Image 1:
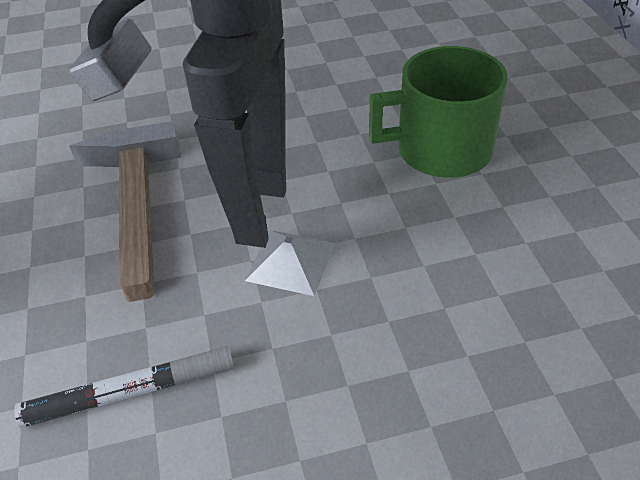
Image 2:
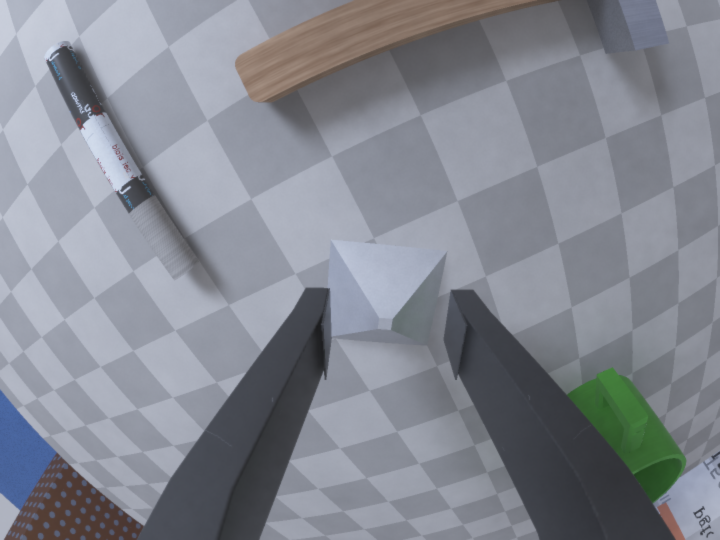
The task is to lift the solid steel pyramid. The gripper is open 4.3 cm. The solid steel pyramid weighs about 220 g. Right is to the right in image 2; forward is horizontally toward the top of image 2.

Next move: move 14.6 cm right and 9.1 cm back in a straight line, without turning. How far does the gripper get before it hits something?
About 11.4 cm
